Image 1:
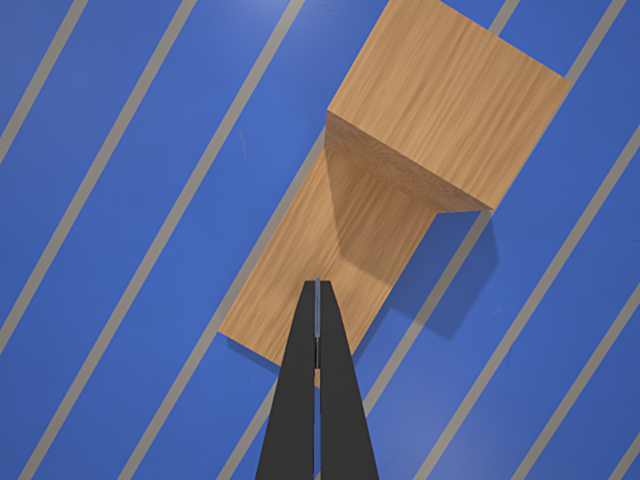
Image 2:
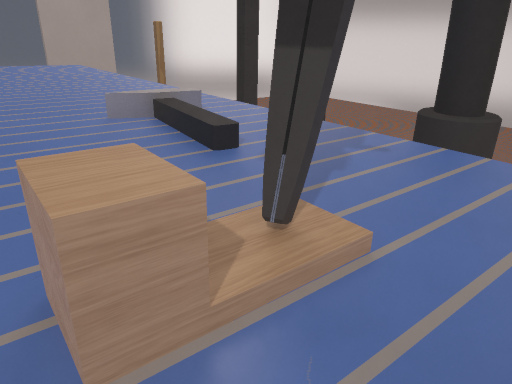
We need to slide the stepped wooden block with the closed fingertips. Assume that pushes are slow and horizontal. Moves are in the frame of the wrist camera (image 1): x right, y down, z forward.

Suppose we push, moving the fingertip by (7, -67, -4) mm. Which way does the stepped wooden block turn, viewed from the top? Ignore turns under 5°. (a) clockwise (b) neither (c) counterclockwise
a

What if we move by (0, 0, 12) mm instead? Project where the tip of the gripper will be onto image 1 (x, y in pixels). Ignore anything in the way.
(317, 288)

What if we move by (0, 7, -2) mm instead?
(317, 310)

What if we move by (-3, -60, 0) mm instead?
(309, 149)

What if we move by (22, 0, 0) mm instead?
(370, 293)
